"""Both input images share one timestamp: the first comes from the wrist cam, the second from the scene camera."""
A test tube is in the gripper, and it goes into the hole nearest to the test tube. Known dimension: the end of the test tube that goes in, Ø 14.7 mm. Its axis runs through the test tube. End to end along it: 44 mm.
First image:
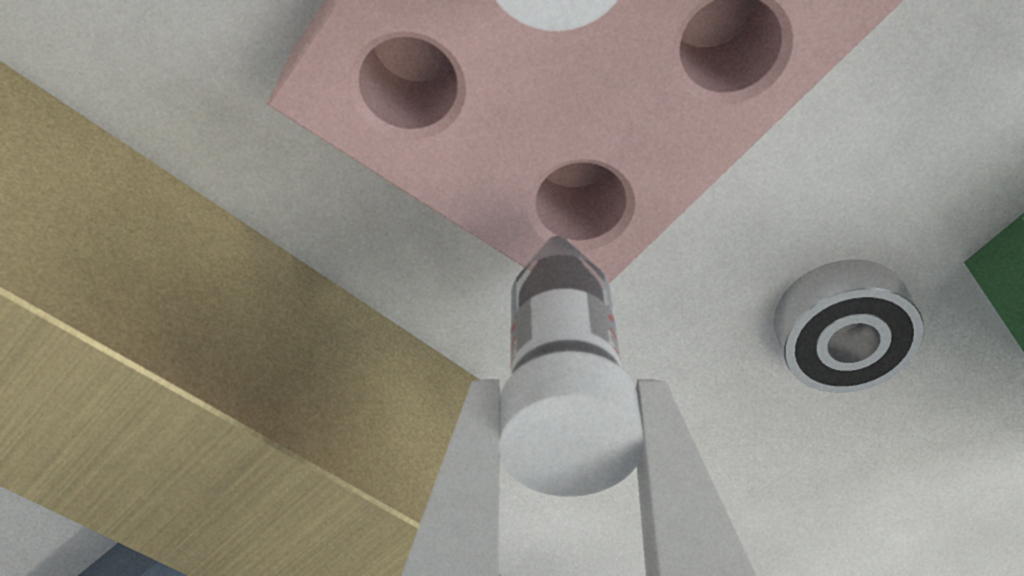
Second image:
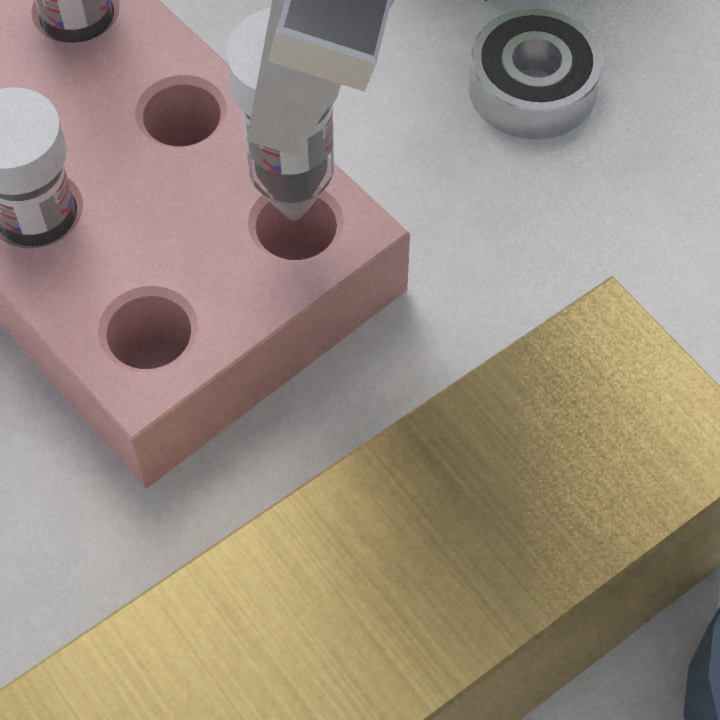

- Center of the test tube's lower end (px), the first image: (557, 245)
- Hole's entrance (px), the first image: (581, 206)
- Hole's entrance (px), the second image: (295, 221)
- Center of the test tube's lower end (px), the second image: (294, 211)
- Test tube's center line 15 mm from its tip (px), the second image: (290, 161)
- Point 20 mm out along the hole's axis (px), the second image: (291, 157)
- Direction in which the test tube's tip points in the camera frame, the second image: [0.00, 0.48, 0.87]
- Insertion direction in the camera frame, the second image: [0.00, 0.48, 0.88]
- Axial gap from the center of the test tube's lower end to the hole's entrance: 9.9 mm
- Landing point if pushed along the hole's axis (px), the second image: (296, 242)
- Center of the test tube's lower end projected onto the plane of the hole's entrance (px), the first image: (554, 212)

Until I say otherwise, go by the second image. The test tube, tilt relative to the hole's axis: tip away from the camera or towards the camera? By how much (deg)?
0.0°

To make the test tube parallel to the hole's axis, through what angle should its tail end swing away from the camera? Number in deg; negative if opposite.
0.0

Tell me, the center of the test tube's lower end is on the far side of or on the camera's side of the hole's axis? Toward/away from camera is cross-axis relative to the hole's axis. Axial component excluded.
Camera's side

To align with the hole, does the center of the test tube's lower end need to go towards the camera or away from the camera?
Away
